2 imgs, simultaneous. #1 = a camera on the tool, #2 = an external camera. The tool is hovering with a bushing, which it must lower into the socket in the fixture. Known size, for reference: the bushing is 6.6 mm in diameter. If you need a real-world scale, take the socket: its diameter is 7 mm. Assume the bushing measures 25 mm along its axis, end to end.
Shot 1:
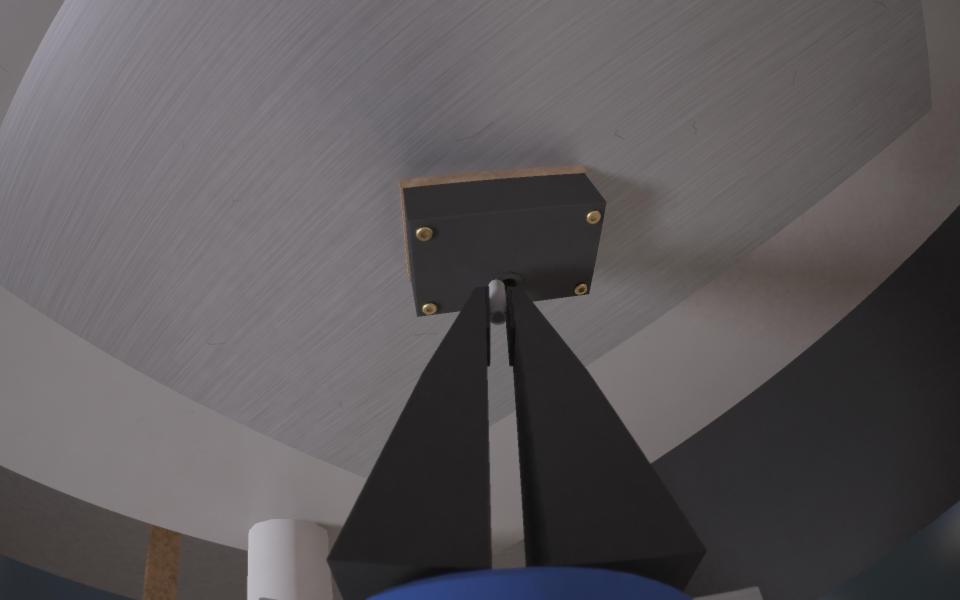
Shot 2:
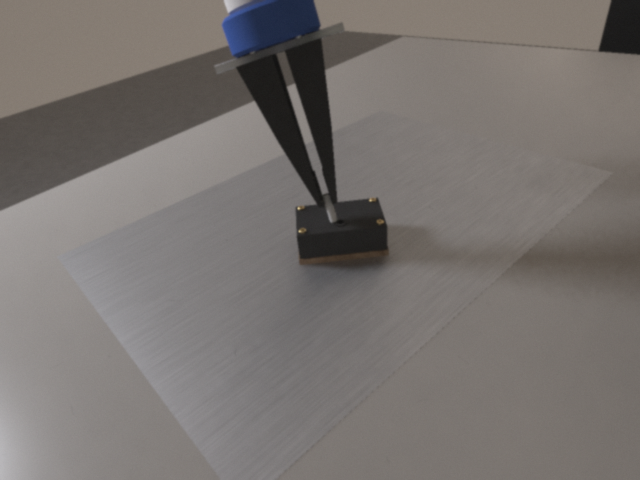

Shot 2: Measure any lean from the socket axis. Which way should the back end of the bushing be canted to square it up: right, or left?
It should be canted right.
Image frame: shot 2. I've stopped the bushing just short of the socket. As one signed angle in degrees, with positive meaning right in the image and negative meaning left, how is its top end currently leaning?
-12.1°
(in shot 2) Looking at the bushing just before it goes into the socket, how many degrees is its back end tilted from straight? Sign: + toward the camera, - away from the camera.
-12.7°
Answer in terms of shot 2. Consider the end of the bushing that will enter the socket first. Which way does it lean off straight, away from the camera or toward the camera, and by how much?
Toward the camera, 12.7°
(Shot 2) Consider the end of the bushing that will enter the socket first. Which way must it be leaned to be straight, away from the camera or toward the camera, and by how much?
Away from the camera, 12.7°
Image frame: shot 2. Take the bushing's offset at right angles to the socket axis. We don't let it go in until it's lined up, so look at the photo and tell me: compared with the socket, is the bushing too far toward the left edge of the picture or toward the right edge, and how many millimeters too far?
Toward the left edge, 5 mm
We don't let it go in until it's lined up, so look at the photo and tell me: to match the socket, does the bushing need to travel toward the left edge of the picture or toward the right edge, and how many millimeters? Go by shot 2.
Toward the right edge, 5 mm
